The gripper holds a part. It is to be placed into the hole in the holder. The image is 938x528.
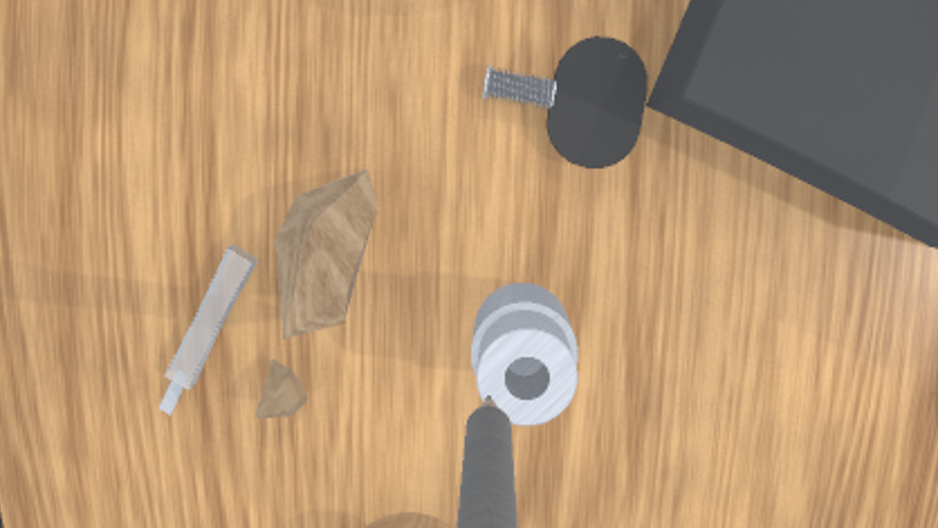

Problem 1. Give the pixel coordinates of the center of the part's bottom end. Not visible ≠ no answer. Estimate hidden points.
(488, 397)
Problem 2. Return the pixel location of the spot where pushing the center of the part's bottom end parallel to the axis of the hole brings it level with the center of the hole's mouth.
(489, 386)
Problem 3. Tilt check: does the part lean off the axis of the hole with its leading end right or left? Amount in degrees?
Left, 0.5 deg
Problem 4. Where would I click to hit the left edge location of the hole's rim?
(504, 379)
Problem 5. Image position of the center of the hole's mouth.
(527, 378)
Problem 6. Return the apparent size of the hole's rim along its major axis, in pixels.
45 px
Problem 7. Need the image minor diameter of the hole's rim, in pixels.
43 px
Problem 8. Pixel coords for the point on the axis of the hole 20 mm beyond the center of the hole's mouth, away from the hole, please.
(530, 405)
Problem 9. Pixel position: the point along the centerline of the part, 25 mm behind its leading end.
(488, 436)
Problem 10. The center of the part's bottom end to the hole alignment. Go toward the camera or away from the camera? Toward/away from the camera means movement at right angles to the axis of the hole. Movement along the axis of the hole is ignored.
Toward
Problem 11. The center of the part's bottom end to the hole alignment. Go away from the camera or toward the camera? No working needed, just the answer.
Toward
